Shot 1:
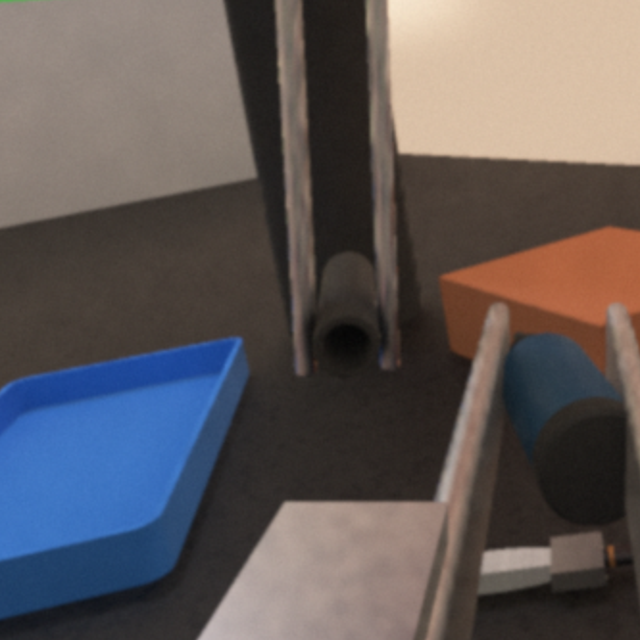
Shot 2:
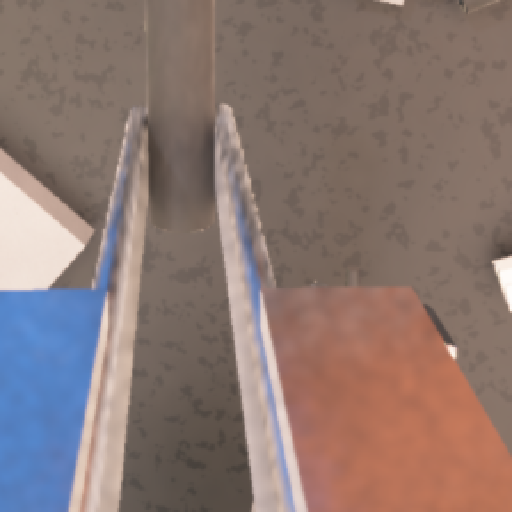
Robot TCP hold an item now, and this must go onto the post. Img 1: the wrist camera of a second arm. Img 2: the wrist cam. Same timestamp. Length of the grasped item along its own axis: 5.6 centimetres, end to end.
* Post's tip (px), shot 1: (519, 337)
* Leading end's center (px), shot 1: (346, 347)
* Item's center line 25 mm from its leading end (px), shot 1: (347, 309)
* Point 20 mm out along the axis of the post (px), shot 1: (501, 307)
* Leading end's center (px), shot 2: (182, 220)
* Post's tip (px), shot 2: (353, 268)
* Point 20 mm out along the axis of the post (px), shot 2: (355, 160)
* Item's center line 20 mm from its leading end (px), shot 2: (180, 112)
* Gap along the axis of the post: 8.4 mm
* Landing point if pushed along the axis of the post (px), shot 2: (183, 263)
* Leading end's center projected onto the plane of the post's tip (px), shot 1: (346, 362)
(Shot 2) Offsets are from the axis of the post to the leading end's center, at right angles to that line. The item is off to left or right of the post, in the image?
Left
